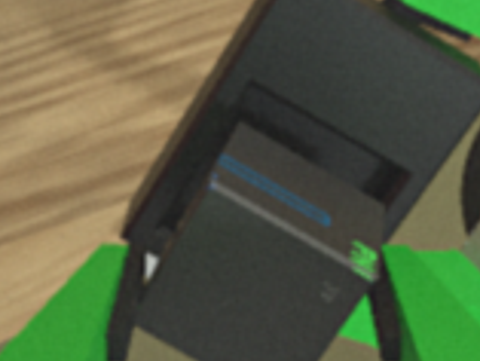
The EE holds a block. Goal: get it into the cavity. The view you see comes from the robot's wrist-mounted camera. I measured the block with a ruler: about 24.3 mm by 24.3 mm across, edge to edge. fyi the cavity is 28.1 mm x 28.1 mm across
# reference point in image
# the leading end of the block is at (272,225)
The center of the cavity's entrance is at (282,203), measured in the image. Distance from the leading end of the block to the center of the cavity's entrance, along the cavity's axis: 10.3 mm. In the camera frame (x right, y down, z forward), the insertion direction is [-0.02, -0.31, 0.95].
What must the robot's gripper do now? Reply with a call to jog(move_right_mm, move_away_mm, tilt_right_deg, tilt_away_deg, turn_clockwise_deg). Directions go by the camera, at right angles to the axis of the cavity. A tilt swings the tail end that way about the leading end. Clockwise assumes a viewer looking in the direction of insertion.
jog(1.7, 1.1, 9, 0, 2)
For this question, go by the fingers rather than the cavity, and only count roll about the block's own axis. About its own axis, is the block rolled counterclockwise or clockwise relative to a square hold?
Clockwise
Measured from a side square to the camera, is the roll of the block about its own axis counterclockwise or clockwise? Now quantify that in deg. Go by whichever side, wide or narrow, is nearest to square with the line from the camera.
Clockwise, 12.9 degrees
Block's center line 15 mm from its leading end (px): (256,275)
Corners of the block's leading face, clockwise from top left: (242,125), (379,205), (300,320), (170,245)
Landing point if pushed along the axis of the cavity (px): (271,197)
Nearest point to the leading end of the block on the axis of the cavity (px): (283,232)
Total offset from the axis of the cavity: 2.0 mm
